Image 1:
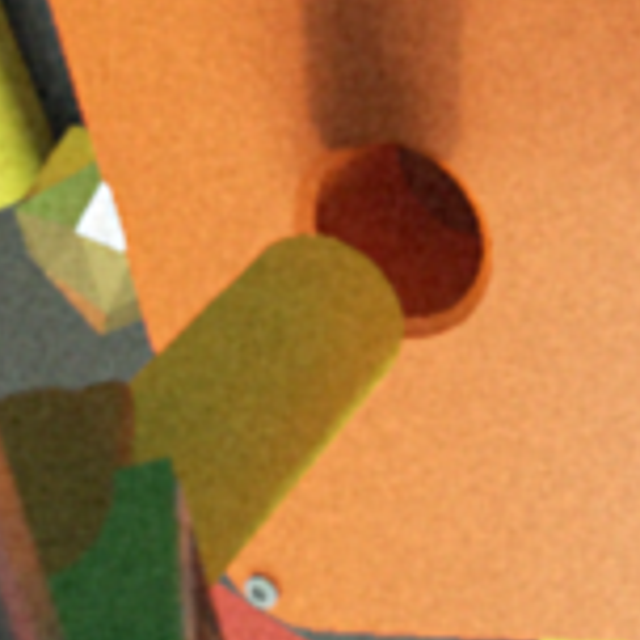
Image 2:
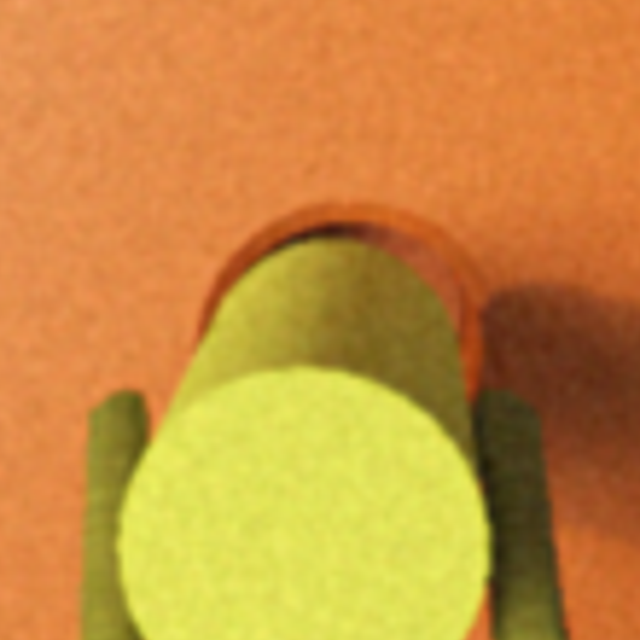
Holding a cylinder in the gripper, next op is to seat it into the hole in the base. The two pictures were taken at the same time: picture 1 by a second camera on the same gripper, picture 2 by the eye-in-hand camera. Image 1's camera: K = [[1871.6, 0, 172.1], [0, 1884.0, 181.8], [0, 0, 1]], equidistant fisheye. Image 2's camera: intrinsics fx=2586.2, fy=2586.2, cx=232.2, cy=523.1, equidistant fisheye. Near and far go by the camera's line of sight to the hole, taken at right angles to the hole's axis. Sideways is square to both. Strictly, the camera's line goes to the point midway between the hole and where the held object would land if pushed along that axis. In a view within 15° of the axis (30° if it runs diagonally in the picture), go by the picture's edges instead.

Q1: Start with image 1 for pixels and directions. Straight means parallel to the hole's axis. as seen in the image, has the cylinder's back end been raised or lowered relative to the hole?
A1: it's been lowered.

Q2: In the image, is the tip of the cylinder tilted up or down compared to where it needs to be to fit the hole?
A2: up

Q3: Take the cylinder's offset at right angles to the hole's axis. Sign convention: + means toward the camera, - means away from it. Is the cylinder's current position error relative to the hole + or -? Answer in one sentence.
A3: The error is -.

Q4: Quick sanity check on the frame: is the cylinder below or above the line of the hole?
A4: Below
